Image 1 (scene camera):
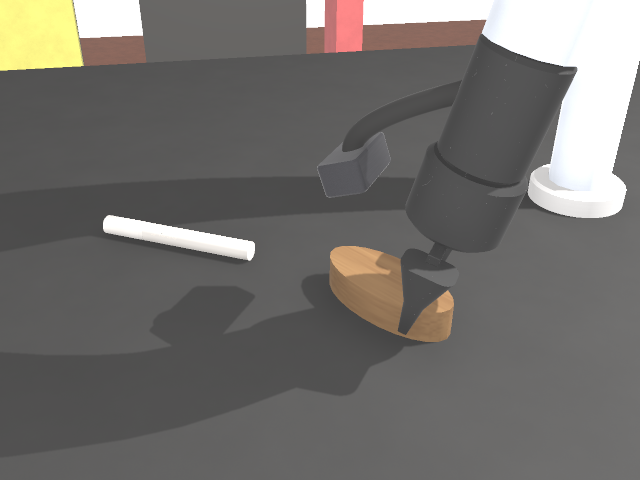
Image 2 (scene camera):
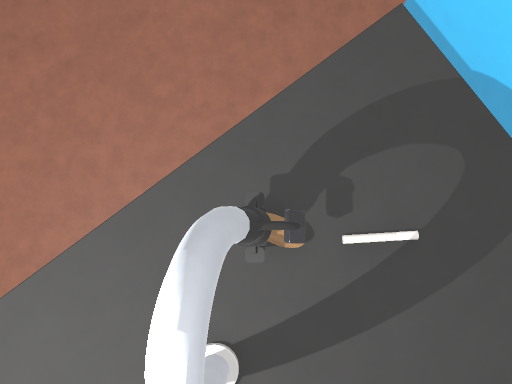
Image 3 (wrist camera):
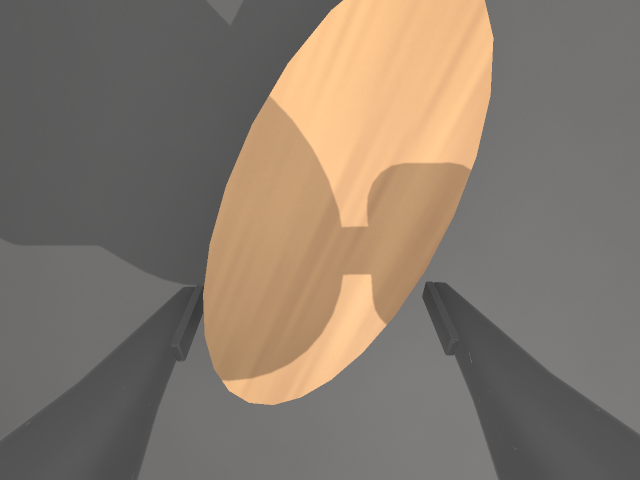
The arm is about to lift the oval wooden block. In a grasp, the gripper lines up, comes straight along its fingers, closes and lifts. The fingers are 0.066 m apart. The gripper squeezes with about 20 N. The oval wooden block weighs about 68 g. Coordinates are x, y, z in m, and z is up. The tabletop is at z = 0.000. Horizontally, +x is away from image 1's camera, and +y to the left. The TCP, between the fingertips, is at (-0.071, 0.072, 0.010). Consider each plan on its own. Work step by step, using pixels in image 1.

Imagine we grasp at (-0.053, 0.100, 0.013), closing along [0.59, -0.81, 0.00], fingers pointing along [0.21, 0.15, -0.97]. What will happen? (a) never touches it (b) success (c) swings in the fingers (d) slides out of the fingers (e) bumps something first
Open fingertips: (342, 301) and (409, 273)
Their height above the table: 0.013 m
Way in: clear.
The fingers overlap it by 0.014 m from their tips.
Width at the pads: 0.051 m
Once gripped, the pads press on it head-on.
Weight: about 68 g
Center of mass: (387, 290)
The pads can hold that.
Answer: b

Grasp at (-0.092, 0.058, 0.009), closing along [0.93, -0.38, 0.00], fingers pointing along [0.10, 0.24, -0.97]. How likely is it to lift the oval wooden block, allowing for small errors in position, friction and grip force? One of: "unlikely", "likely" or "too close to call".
Open fingertips: (429, 350) and (450, 298)
Their height above the table: 0.009 m
Way in: clear.
The fingers overlap it by 0.018 m from their tips.
They meet a corner or a slope.
That's too steep for friction to hold.
Answer: unlikely
